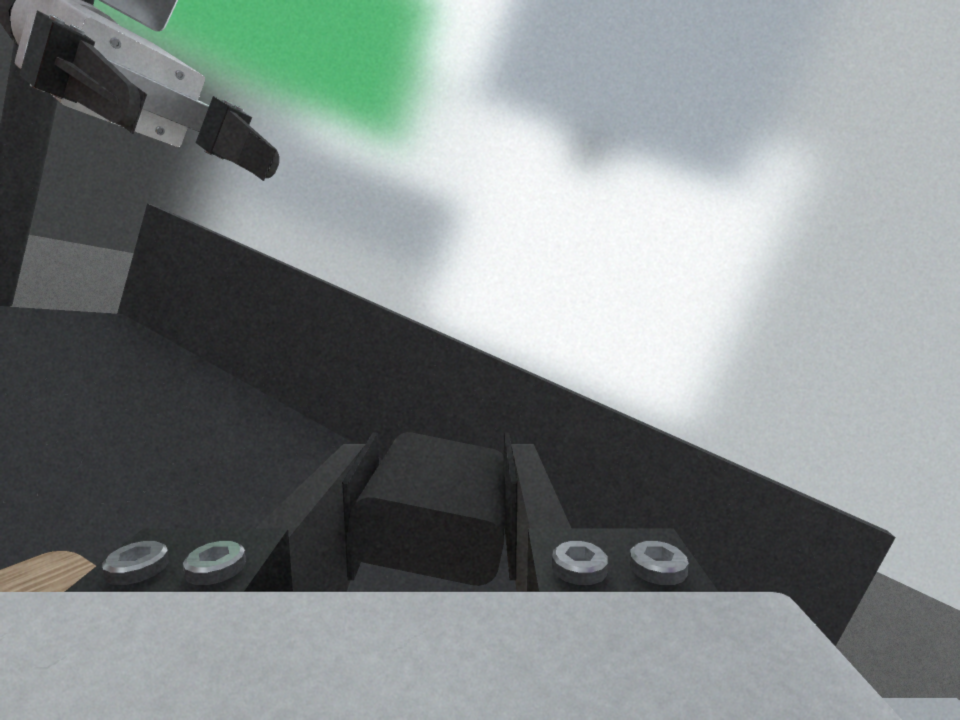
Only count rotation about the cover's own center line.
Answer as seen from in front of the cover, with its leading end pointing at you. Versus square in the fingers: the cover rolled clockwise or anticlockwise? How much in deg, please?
Anticlockwise, 11 degrees
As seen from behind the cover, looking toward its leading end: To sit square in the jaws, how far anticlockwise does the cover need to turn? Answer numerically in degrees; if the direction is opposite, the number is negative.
11
